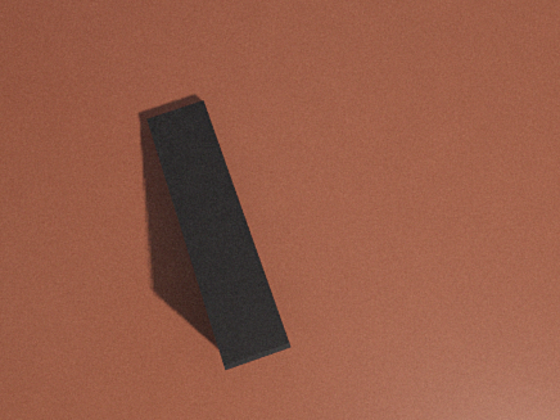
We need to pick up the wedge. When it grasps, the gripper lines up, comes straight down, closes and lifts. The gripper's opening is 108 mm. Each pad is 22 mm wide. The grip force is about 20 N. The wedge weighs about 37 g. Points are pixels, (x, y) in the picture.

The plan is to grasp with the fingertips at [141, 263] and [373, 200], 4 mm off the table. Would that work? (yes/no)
yes
